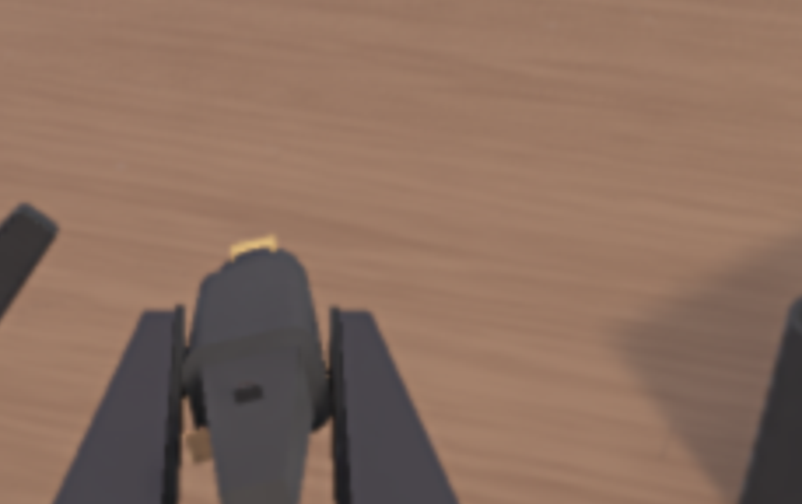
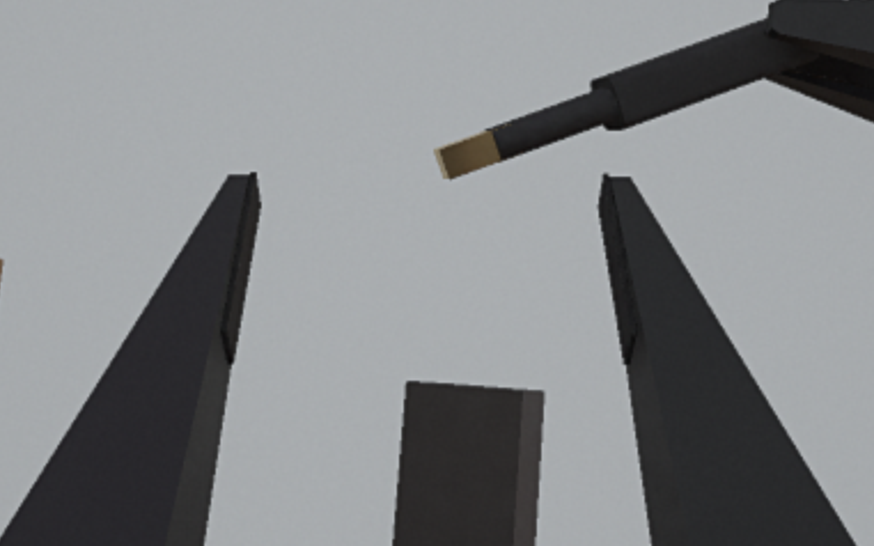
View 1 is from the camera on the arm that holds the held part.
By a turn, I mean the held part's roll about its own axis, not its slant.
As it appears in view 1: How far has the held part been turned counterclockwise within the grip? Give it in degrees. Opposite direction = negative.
13.3
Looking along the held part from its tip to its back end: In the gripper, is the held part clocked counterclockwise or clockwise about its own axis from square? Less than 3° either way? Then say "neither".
Clockwise
